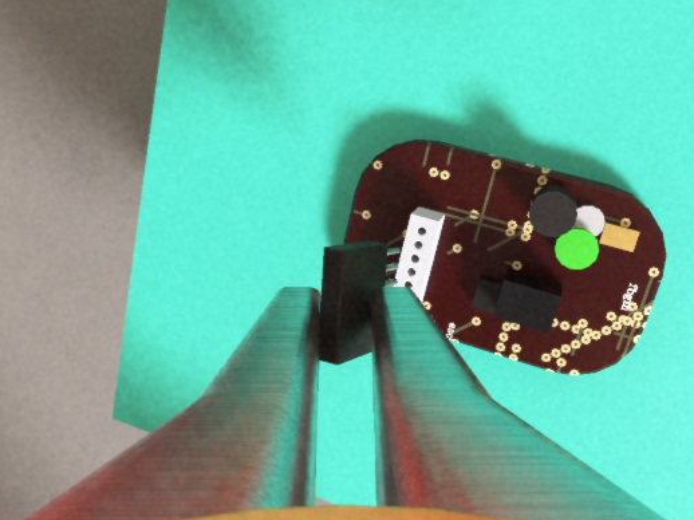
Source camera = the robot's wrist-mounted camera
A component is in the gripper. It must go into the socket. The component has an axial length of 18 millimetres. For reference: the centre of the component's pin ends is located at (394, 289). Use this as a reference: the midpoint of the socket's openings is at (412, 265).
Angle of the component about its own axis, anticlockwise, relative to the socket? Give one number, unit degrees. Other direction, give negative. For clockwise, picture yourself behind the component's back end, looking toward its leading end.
+12
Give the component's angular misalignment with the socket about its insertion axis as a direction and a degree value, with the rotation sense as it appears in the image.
anticlockwise 12 deg
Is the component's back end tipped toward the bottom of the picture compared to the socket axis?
no
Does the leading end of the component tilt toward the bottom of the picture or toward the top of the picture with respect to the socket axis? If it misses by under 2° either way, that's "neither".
down
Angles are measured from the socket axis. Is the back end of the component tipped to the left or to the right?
left
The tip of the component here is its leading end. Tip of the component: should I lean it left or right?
Left.
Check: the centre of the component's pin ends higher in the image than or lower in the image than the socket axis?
lower
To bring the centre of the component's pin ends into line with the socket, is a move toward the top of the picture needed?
yes
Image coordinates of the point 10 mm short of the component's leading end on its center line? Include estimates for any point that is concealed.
(360, 298)
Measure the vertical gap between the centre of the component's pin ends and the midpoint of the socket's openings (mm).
12
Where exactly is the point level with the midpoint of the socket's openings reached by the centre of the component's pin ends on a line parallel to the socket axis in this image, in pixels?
(410, 269)
